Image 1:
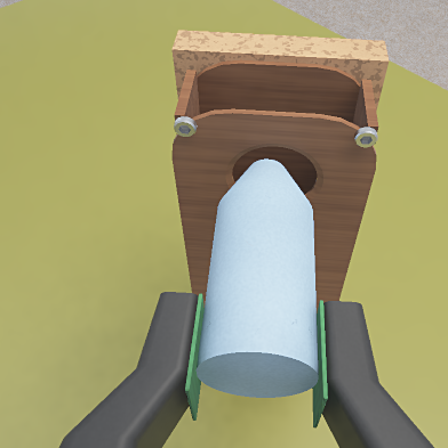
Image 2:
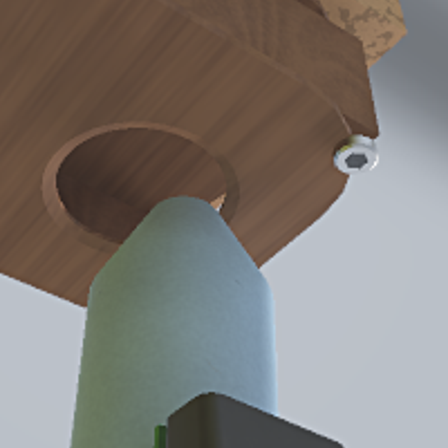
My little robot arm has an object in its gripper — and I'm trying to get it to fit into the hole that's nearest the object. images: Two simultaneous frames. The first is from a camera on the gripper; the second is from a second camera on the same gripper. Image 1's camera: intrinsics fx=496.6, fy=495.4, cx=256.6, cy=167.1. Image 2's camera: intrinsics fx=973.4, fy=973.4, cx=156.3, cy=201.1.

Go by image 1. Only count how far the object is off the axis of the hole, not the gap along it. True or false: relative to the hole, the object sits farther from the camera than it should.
False

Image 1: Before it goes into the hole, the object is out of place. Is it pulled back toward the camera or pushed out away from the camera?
Pulled back

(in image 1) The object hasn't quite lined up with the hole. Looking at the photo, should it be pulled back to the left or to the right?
It should be pulled back to the right.

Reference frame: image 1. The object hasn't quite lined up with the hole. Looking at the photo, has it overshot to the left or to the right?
It has overshot to the left.

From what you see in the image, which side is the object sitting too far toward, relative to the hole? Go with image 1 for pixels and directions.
The left
